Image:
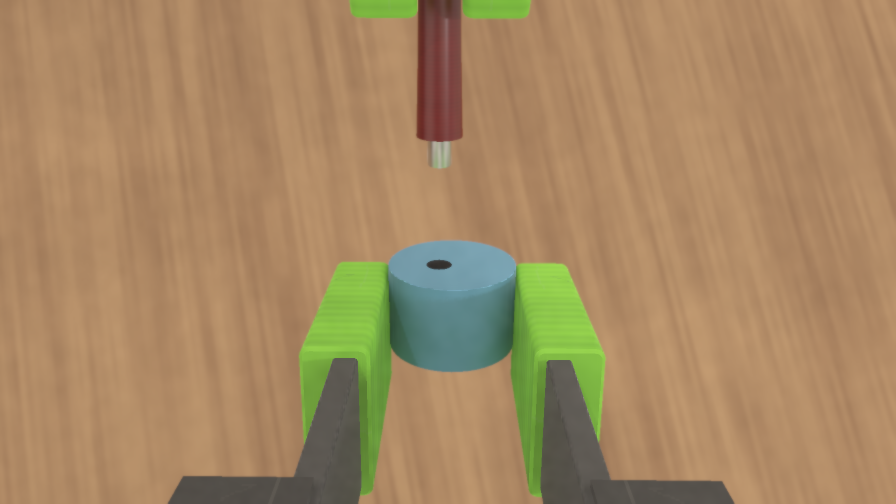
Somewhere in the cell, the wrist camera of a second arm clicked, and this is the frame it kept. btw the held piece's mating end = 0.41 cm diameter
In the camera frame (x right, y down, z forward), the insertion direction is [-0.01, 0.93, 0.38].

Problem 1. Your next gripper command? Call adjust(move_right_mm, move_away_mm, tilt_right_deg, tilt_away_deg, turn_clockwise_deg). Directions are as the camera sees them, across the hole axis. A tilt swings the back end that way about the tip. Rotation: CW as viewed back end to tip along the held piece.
adjust(0.0, 0.0, 0, 0, 0)
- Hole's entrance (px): (439, 264)
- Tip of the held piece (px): (439, 165)
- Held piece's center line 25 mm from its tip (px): (439, 15)
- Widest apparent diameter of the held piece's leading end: 23 px
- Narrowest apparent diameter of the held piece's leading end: 6 px
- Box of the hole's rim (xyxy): [426, 259, 451, 269]
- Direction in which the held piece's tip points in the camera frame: [0.00, 0.93, 0.38]
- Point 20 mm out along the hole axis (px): (439, 158)
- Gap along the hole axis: 18.8 mm
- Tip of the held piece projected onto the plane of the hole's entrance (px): (439, 264)
